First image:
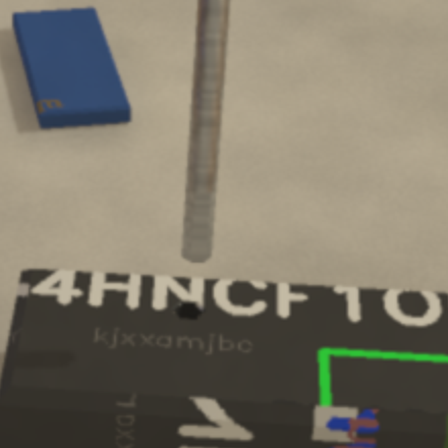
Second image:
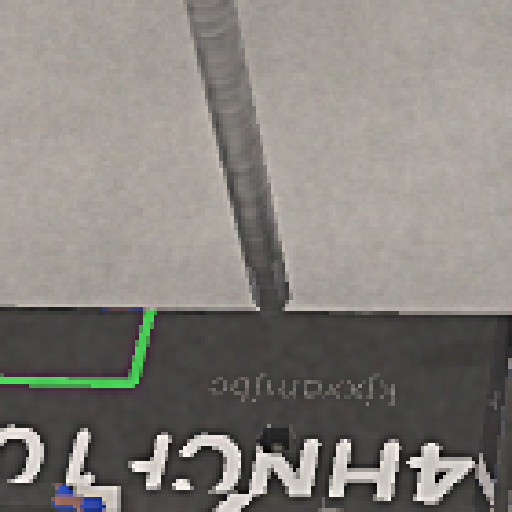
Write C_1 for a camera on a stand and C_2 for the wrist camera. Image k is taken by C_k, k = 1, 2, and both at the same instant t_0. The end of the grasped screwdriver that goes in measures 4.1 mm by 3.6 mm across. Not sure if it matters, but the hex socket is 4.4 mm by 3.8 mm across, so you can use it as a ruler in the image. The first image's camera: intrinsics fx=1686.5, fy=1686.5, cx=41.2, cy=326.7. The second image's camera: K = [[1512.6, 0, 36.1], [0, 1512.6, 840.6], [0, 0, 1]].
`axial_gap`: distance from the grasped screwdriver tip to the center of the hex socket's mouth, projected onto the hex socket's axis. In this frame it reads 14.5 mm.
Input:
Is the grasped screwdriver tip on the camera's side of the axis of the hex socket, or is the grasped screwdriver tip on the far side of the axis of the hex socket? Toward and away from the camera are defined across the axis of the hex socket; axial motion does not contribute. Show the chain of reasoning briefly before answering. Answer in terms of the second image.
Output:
The second image: leading end at (272, 300), hex socket at (276, 439)
The first image: leading end at (196, 258), hex socket at (188, 309)
Let g be the gap along the axis, d the offset away from the second image's camera, and s the offset to the right in the second image
s ≈ 1.2 mm
In the second image it looks 14.9 mm out along the axis: 0.63 g + 0.78 d = 14.9
In the first image it looks 7.0 mm out along the axis: 0.8 g - 0.59 d - 0.15 s = 7.0
Solving: g = 14.5 mm, d = 7.4 mm
Answer: Far side

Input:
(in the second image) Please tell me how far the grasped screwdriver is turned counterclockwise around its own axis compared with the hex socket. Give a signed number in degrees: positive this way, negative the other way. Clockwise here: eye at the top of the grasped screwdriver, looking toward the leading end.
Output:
+9

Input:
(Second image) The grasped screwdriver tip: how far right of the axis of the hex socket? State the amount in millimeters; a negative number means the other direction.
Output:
+1.2

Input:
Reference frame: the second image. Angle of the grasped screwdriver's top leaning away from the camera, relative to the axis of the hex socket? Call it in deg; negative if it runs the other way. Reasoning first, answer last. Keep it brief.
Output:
If it were straight, the grasped screwdriver would be seen about 44° from end-on
It's seen about 31° from end-on
Its top leans 44 - 31 = 13° towards the camera, so its leading end points away from the camera
Answer: -13

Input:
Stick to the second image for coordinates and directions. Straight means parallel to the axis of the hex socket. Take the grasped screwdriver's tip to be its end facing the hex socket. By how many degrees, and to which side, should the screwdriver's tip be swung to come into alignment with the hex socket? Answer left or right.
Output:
3 degrees, left
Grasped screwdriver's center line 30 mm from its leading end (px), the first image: (211, 38)
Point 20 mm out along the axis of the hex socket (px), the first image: (196, 192)
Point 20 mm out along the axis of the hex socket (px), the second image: (262, 318)
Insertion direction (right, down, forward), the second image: [0.21, 0.41, 0.89]
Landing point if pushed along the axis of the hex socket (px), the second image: (281, 388)
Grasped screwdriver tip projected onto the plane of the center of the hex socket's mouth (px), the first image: (190, 342)
